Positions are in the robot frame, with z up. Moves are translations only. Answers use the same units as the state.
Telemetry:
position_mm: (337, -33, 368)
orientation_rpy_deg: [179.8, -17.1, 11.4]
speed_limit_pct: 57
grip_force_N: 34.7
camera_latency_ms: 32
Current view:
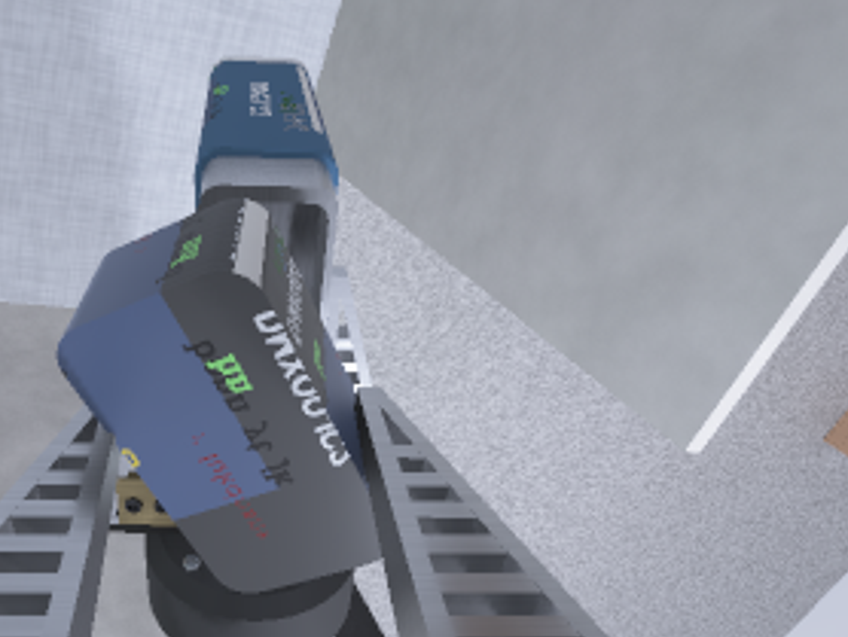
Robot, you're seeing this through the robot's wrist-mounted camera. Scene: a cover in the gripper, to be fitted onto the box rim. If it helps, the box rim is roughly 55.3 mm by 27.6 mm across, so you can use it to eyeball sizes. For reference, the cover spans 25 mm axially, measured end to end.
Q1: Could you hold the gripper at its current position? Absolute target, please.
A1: (337, -33, 368)
